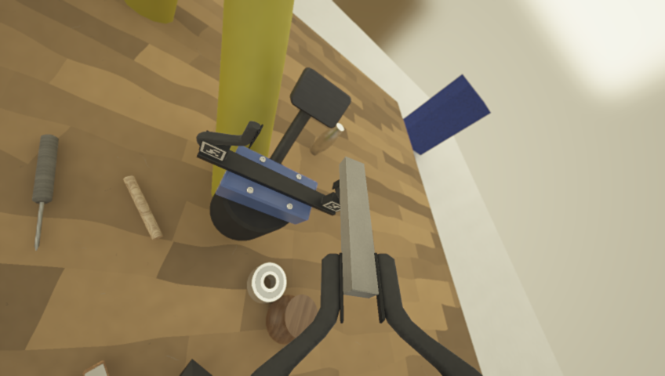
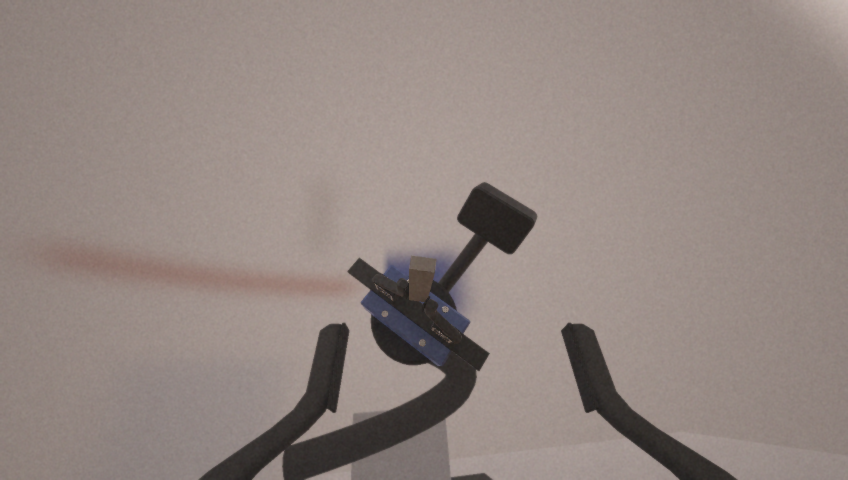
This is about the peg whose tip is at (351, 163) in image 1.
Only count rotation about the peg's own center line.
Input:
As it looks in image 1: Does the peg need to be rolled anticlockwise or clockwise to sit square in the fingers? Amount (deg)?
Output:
anticlockwise, 28.2 deg
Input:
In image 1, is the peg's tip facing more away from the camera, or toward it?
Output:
away
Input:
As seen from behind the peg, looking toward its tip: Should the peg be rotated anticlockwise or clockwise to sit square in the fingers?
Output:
anticlockwise
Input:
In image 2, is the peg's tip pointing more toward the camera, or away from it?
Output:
toward
